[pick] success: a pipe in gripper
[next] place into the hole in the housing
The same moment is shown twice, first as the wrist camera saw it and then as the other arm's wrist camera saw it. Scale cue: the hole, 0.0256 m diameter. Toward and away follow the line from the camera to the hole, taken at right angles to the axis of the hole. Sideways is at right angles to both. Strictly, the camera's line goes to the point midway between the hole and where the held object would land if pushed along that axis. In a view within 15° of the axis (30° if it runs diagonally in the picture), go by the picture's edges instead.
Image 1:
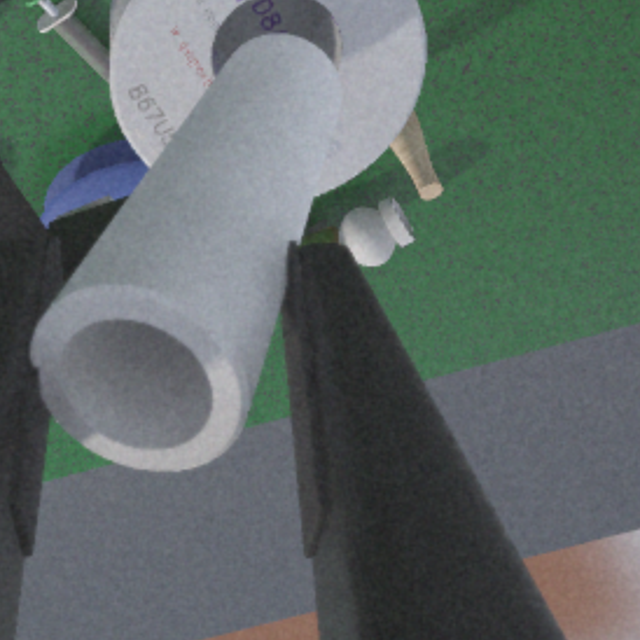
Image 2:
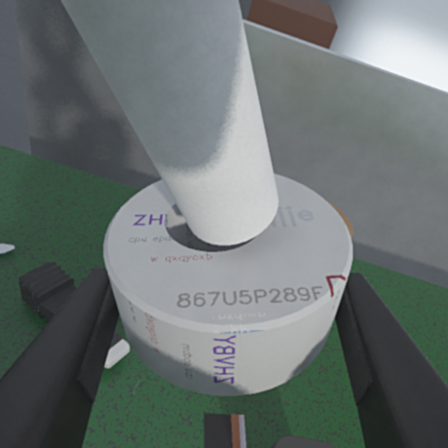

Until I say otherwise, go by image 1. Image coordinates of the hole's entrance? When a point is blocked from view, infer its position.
[277, 55]
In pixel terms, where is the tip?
[279, 93]
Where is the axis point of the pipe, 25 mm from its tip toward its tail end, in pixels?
[254, 144]
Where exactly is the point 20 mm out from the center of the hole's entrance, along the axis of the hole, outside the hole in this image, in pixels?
[295, 104]
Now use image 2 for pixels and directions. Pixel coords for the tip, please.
[231, 205]
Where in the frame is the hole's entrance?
[213, 218]
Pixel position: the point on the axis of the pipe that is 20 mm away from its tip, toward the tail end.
[208, 144]
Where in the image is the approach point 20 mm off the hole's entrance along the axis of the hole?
[212, 149]
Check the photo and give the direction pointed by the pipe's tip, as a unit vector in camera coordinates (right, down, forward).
[0.22, 0.56, 0.80]
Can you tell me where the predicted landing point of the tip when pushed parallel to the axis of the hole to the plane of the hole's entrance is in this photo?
[231, 224]
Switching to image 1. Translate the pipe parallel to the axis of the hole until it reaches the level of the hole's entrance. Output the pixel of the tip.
[274, 79]
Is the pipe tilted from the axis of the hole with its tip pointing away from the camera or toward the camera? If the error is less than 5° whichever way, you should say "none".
away
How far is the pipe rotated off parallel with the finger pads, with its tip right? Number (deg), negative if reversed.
15
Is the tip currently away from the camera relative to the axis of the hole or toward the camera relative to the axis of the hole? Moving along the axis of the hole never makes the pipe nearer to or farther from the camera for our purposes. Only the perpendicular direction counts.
away
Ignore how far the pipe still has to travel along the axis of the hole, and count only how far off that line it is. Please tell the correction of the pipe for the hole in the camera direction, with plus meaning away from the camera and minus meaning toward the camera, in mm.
-4.7 mm
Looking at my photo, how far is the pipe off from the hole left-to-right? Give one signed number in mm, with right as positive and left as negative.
-1.9 mm
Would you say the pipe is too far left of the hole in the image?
Yes
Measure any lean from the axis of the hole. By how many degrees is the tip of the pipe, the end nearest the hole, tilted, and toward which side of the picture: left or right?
15° to the right
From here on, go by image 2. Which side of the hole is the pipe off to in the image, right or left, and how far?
Right, 4.5 mm
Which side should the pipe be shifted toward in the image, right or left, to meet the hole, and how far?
Left, 4.5 mm
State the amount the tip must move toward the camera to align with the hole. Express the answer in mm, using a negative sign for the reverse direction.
-2.4
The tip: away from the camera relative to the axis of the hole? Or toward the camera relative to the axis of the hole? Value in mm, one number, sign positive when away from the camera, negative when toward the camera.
-2.4
